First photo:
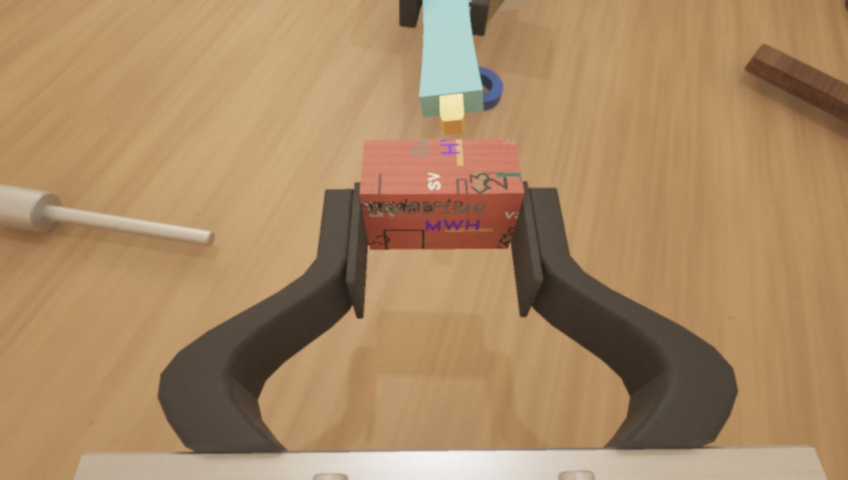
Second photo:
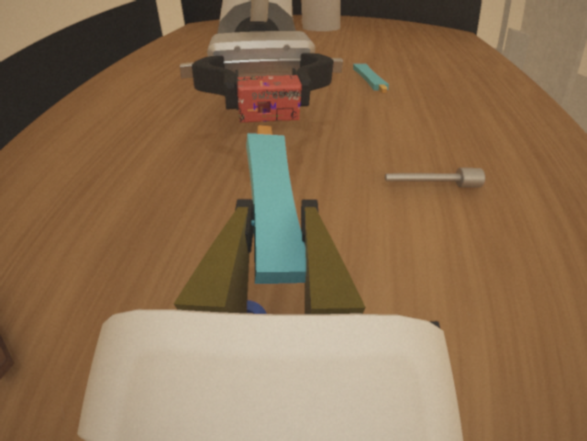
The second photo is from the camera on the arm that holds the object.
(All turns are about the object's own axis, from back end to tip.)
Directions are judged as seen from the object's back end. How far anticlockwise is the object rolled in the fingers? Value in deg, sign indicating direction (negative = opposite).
-10.3

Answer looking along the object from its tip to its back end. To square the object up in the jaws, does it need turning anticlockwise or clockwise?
Clockwise

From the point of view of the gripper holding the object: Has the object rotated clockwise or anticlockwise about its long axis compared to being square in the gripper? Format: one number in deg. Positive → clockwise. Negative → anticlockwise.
+10.3
